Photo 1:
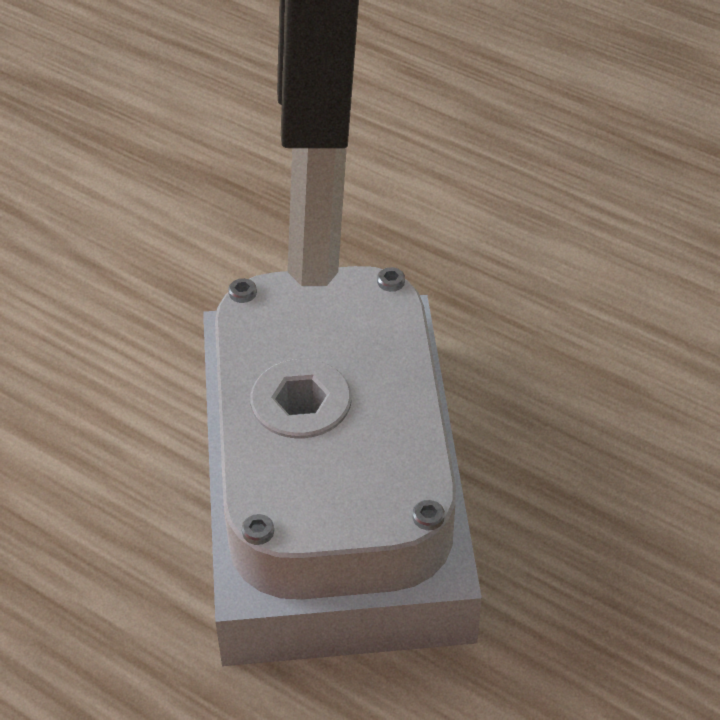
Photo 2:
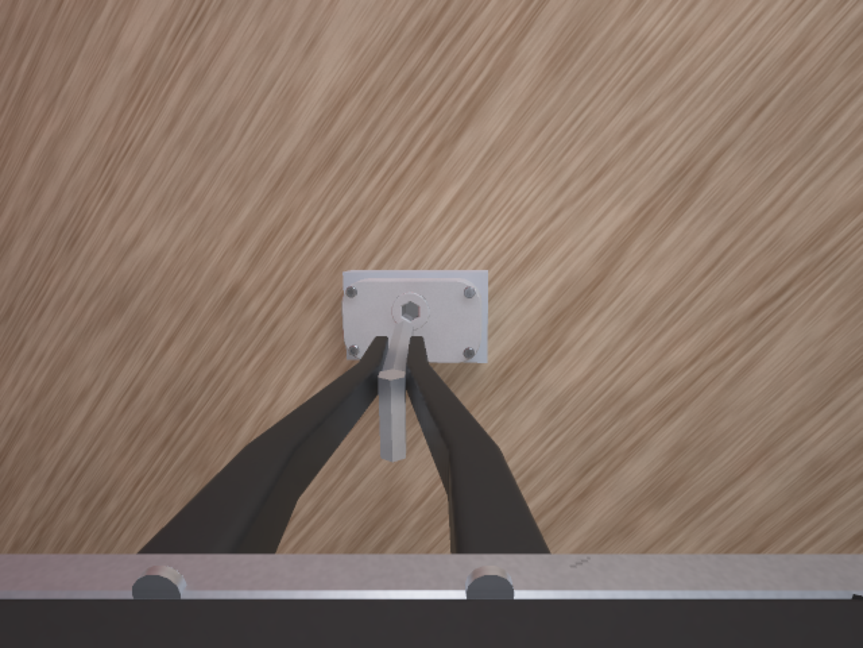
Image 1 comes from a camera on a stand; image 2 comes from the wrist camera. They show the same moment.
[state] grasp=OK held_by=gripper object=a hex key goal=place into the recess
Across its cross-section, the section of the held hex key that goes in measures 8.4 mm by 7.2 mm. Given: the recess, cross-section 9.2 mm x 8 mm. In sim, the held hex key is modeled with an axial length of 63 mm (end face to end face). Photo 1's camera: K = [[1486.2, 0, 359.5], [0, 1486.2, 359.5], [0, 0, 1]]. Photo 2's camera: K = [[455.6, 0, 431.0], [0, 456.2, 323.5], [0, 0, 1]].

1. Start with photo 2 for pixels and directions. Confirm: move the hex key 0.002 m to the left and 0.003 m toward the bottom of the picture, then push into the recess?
Not yet. That move goes the wrong way. Swing the hex key's rear end 7.3 degrees to the left and 4.6 degrees toward the top of the picture, pivoting on its leading end. Shift the hex key 0.002 m to the left and 0.003 m toward the top of the picture. Then guide it straight in.
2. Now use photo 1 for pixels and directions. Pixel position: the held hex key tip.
(312, 274)
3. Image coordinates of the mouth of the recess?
(300, 395)
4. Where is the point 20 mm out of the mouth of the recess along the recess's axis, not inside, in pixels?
(296, 317)
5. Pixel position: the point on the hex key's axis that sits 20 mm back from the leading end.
(318, 172)
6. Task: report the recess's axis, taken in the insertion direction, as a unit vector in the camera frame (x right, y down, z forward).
[0.01, 0.67, 0.75]
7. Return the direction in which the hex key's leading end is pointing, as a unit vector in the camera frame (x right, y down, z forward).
[-0.06, 0.76, 0.65]
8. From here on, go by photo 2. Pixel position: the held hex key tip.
(404, 330)
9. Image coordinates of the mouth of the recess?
(410, 311)
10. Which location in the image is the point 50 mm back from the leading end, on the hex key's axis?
(394, 376)
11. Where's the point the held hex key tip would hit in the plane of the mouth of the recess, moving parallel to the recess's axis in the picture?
(415, 318)
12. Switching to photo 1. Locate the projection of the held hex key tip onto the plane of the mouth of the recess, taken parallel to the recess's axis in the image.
(317, 383)
